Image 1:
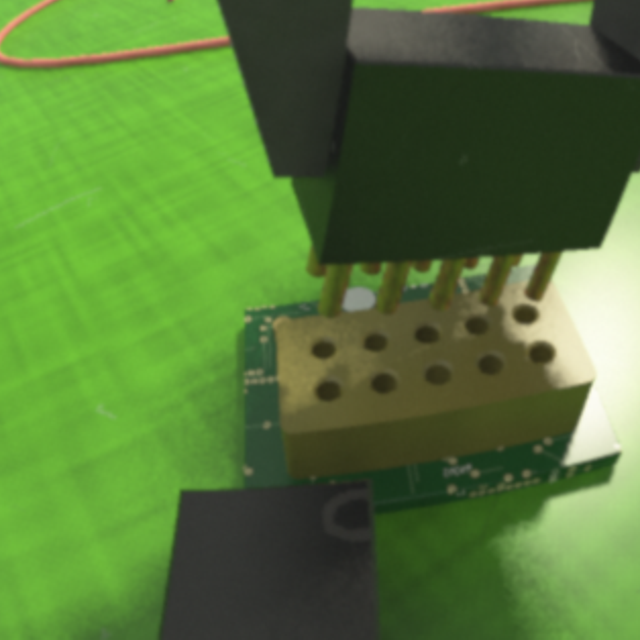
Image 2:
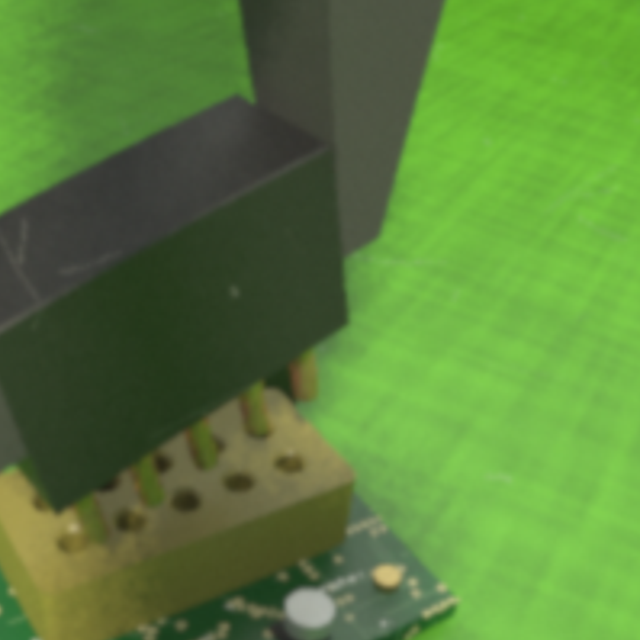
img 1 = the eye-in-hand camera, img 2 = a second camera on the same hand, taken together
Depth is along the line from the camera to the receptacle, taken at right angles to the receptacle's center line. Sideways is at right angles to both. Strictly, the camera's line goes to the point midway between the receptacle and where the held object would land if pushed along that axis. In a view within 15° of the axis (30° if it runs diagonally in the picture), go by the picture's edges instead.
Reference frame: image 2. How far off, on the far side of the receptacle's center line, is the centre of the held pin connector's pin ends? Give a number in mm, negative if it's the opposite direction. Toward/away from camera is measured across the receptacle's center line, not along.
-3.8
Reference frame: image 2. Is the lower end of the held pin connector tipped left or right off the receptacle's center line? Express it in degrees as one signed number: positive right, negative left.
12
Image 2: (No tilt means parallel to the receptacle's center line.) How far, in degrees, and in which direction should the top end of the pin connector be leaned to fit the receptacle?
12° to the right
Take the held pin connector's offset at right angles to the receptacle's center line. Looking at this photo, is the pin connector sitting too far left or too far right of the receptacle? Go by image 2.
It's sitting too far right.
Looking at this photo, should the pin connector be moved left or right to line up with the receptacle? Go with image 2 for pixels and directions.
It should be moved left.
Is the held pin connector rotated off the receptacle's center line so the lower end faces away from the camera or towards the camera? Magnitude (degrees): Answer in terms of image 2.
7 deg away
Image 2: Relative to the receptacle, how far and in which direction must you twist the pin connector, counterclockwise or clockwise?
Twist it 7° clockwise.
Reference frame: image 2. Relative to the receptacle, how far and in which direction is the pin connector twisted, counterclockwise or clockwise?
It's twisted 7° counterclockwise.
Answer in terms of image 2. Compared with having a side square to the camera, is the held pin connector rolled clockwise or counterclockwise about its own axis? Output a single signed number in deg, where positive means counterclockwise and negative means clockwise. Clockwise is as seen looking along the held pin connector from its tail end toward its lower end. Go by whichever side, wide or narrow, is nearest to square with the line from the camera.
23
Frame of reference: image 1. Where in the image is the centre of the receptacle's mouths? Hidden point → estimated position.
(432, 351)
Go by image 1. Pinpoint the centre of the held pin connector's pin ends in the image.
(429, 284)
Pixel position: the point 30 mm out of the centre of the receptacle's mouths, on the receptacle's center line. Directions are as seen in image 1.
(440, 182)
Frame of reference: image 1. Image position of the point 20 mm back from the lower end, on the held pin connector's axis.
(467, 162)
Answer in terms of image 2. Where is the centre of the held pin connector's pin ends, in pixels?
(187, 443)
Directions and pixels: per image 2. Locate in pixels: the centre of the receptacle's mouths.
(171, 480)
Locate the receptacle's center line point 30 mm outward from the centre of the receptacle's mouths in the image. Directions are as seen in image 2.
(174, 286)
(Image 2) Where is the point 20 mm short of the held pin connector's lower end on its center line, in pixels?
(153, 322)
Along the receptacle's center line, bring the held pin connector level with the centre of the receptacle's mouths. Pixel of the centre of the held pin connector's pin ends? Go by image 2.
(186, 500)
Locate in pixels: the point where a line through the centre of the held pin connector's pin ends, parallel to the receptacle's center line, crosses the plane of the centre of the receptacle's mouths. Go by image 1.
(427, 331)
